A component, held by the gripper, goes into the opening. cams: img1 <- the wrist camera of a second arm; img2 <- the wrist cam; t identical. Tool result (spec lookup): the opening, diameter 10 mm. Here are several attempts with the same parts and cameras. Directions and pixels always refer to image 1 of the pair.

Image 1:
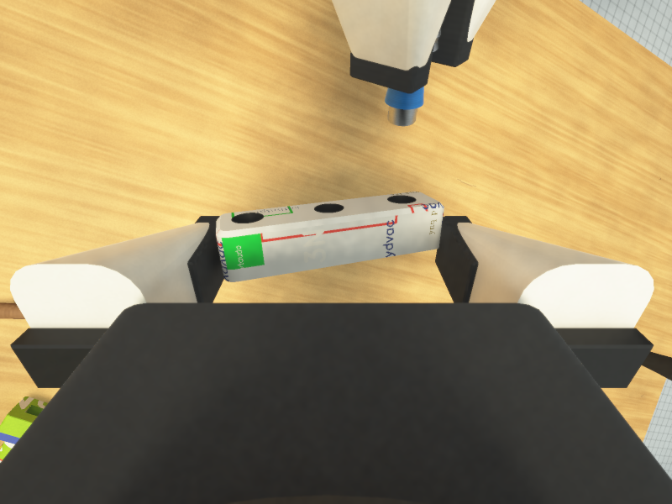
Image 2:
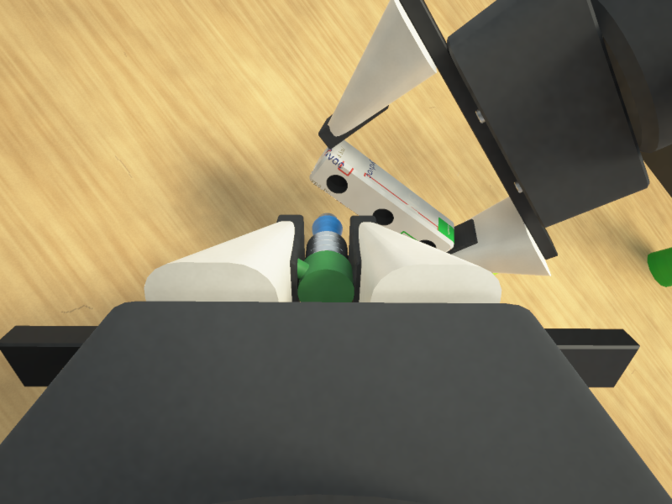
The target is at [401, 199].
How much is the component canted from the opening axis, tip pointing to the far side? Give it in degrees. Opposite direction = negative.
20
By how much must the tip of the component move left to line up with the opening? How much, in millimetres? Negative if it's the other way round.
-1.4
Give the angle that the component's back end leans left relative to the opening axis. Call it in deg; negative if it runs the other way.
-5
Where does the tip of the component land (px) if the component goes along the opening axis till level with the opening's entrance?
[397, 201]
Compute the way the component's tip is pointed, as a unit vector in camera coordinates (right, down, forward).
[0.00, 0.70, 0.71]
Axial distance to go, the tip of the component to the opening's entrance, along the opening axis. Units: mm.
26.3 mm

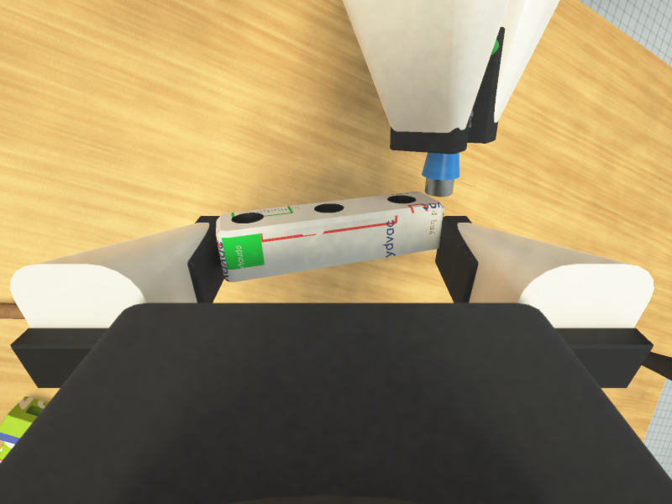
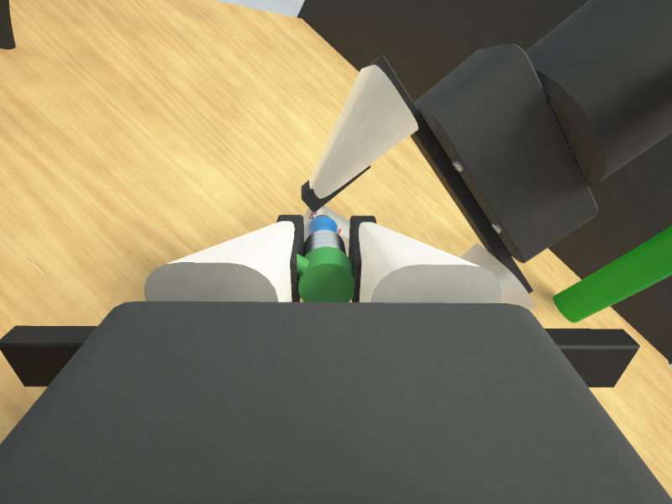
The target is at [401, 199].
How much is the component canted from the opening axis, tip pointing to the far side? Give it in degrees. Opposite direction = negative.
2
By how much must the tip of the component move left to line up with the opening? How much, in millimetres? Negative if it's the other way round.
11.9
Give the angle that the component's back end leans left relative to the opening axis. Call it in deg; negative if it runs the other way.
-1
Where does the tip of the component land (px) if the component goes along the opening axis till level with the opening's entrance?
[437, 205]
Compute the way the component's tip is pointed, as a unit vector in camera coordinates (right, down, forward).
[0.02, 0.88, 0.47]
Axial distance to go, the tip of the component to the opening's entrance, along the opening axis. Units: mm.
4.3 mm

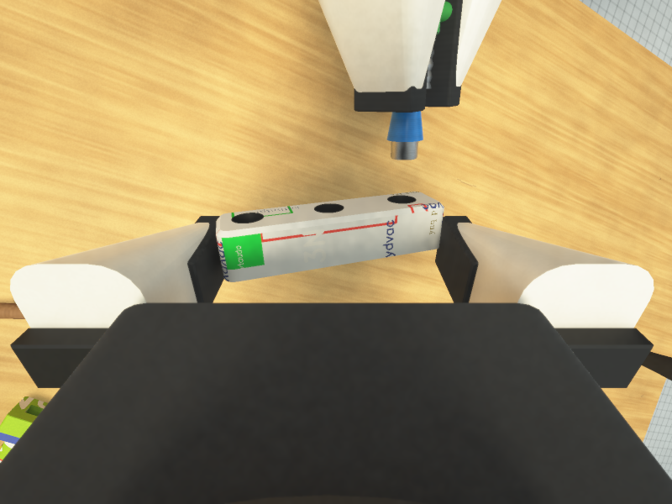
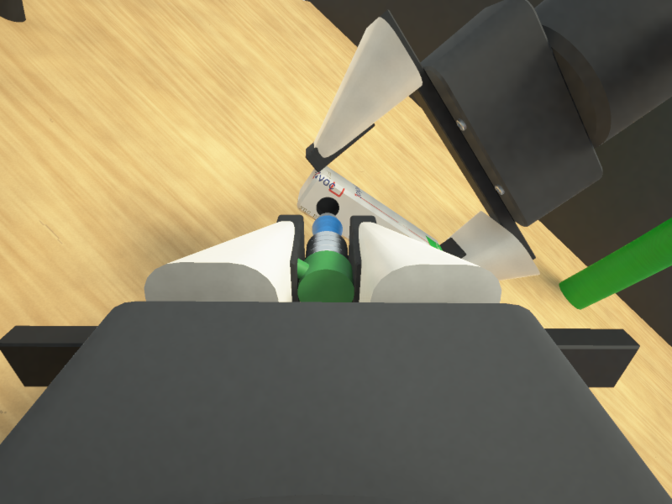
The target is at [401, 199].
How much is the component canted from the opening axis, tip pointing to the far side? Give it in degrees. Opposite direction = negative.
0
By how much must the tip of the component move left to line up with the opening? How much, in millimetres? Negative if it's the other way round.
0.0
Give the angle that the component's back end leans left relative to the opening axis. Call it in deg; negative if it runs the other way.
0
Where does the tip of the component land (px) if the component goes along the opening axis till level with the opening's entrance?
[401, 199]
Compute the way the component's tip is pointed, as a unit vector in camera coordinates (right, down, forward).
[0.03, 0.90, 0.43]
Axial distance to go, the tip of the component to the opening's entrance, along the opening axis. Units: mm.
14.3 mm

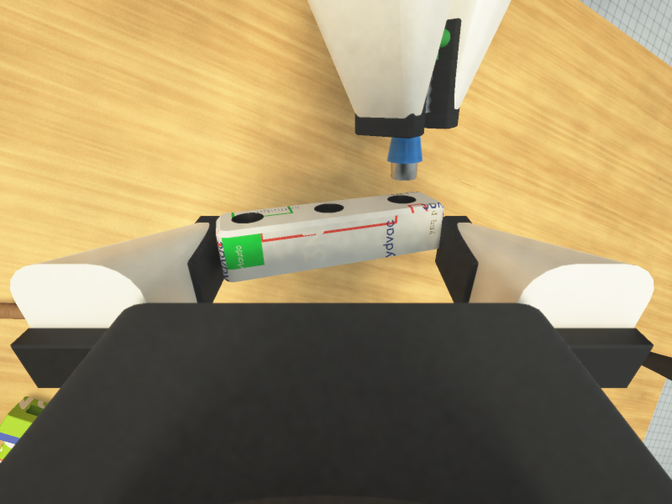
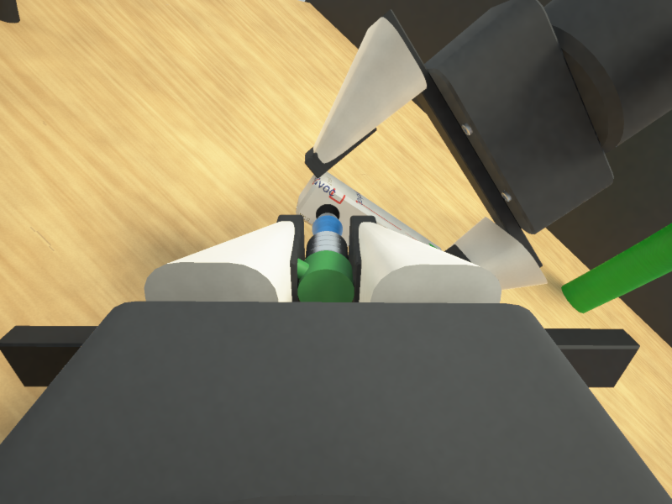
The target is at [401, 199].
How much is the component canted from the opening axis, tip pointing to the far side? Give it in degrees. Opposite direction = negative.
0
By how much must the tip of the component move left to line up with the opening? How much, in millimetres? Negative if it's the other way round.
0.3
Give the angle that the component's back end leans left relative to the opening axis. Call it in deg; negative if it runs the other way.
0
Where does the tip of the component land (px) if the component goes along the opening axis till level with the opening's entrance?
[402, 199]
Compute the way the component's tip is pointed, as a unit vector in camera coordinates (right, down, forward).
[0.03, 0.91, 0.42]
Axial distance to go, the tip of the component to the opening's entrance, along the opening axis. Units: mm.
7.7 mm

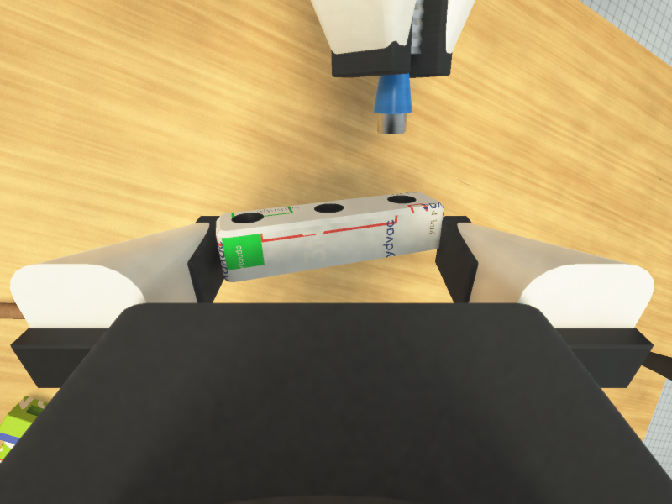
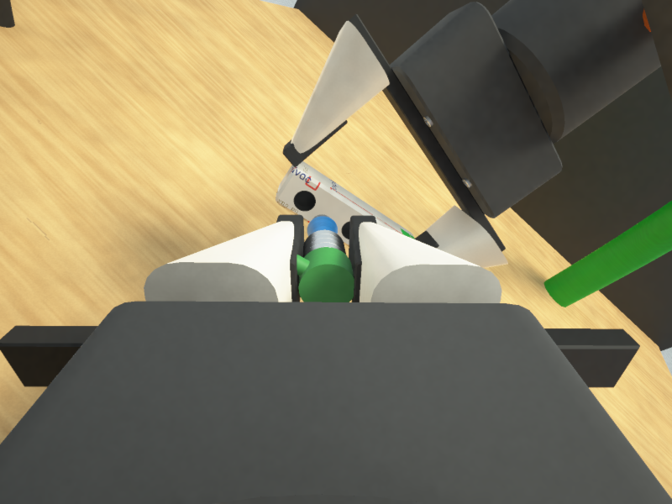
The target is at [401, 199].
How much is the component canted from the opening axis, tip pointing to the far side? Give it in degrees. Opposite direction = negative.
3
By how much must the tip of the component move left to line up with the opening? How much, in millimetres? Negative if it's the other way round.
-4.3
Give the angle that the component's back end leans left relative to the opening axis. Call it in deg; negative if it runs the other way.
0
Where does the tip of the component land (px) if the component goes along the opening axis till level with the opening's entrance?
[388, 204]
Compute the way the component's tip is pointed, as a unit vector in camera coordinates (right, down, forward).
[0.03, 0.88, 0.47]
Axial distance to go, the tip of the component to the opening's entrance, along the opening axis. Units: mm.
23.3 mm
